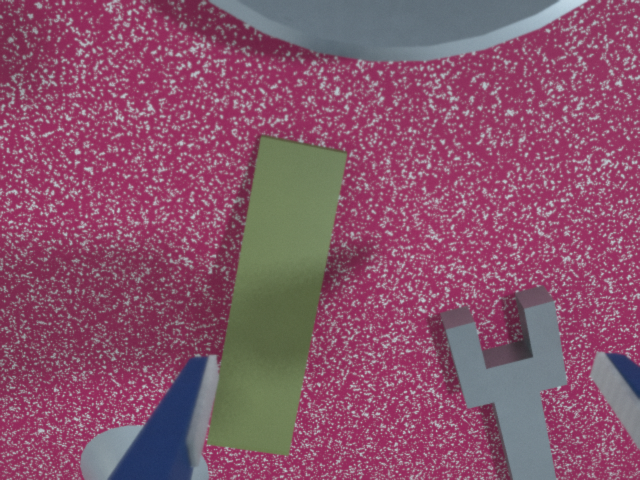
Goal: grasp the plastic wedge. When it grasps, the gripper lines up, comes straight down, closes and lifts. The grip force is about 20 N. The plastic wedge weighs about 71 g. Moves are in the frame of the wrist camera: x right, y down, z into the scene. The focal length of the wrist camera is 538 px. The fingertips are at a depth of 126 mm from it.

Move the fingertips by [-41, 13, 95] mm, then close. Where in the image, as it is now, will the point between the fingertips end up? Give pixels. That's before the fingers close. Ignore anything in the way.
[269, 341]

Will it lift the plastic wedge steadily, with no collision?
Yes

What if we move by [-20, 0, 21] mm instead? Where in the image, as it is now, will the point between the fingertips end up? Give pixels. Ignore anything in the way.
[318, 346]

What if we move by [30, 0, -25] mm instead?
[586, 395]

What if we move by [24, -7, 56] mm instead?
[449, 305]

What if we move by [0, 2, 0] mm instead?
[405, 371]

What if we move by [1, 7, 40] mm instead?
[386, 355]

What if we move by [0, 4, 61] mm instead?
[377, 336]

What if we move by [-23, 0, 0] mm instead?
[305, 364]
